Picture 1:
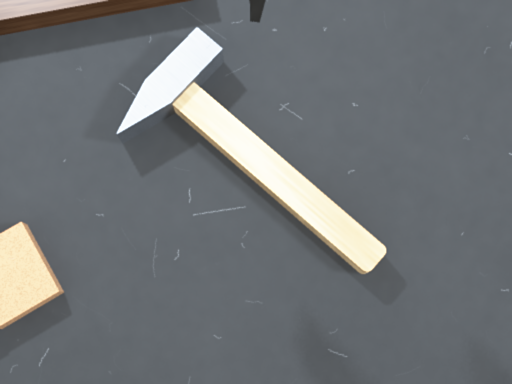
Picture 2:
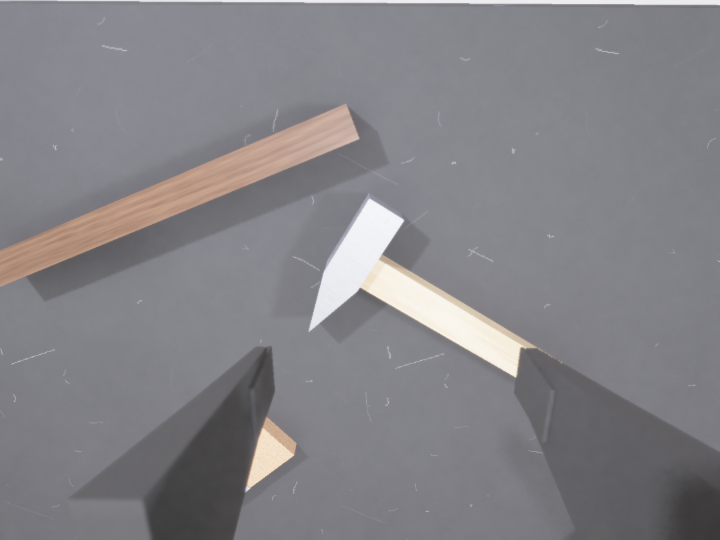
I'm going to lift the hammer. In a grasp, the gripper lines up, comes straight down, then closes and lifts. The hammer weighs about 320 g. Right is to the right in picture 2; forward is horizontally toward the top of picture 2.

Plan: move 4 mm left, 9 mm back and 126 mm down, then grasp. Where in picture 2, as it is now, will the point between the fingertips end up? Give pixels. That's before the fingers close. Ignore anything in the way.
(373, 269)

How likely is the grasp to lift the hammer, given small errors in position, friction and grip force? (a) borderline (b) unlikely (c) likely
a

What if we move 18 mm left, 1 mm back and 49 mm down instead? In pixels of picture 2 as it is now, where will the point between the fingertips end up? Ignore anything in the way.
(343, 309)

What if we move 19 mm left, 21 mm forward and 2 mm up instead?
(332, 312)
